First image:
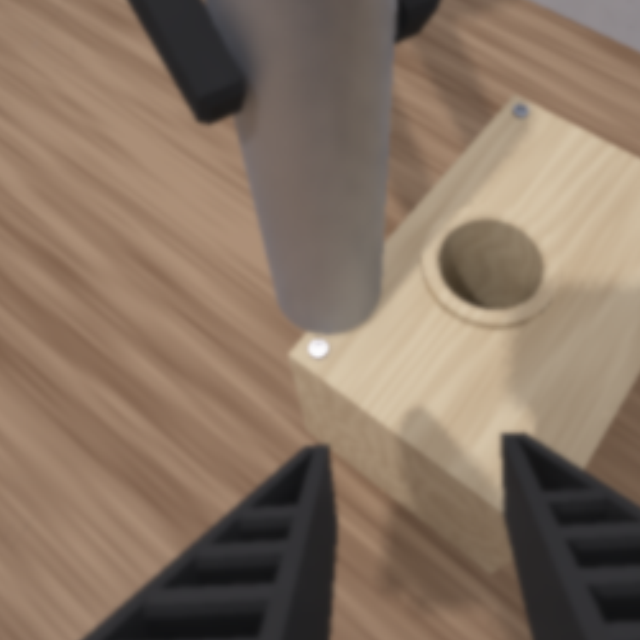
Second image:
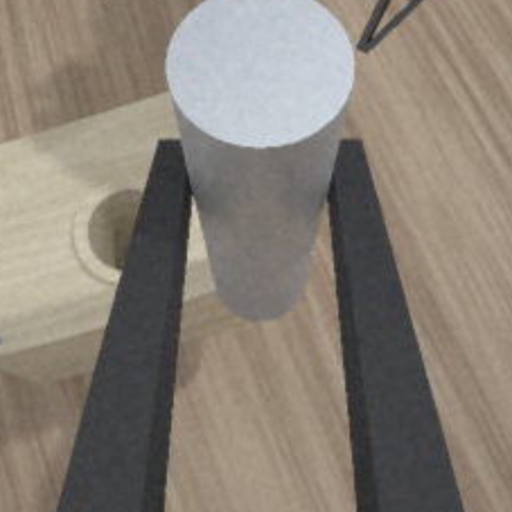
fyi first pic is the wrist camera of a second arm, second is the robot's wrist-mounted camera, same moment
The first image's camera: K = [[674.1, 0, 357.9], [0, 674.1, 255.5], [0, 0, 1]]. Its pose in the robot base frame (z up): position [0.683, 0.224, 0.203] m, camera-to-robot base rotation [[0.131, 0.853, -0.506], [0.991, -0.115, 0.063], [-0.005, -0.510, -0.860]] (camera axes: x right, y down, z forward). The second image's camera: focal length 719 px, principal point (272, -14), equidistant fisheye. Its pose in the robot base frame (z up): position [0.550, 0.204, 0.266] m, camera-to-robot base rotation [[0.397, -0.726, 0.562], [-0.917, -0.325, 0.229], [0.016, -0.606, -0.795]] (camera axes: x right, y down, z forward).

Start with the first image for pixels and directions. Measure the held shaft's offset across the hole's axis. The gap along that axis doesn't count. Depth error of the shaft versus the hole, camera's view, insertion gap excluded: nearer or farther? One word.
nearer

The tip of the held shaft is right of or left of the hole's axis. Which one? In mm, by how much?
41.5 mm left

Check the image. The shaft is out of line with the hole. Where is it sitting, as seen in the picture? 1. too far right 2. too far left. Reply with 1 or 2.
2
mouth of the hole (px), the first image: (491, 260)
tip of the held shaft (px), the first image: (328, 286)
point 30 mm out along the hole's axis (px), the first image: (513, 194)
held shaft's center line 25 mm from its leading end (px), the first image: (323, 234)
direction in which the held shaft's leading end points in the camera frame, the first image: [0.00, 0.51, 0.86]
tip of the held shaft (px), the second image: (259, 278)
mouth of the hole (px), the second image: (130, 228)
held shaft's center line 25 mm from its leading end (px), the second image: (260, 256)
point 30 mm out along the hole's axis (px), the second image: (112, 195)
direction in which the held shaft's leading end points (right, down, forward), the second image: [-0.02, 0.61, 0.80]
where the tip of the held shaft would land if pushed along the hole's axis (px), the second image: (259, 279)
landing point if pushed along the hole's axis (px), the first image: (328, 288)
